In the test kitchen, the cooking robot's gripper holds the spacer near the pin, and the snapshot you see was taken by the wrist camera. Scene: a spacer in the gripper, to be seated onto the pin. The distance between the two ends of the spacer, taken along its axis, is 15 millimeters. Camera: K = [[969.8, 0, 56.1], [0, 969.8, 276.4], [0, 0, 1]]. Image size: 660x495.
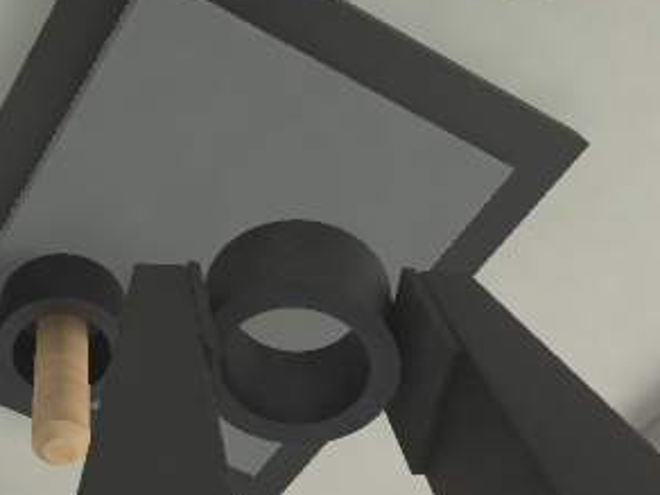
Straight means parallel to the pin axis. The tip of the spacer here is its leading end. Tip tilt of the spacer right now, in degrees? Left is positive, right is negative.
-12°
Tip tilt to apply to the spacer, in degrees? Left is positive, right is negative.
+12°
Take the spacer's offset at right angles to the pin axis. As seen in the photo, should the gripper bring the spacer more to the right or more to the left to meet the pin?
It should bring it more to the left.
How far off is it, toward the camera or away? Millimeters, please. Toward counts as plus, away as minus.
+25.2 mm
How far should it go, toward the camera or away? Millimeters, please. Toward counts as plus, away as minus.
-25.2 mm
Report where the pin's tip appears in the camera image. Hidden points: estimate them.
(60, 451)
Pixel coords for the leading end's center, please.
(295, 298)
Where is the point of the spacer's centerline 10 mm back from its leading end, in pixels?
(294, 344)
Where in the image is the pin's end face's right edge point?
(77, 449)
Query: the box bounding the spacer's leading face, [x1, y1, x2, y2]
[203, 218, 391, 370]
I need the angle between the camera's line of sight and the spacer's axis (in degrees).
34°
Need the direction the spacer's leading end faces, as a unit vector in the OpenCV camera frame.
[0.21, -0.54, 0.82]
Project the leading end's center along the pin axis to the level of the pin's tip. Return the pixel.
(287, 278)
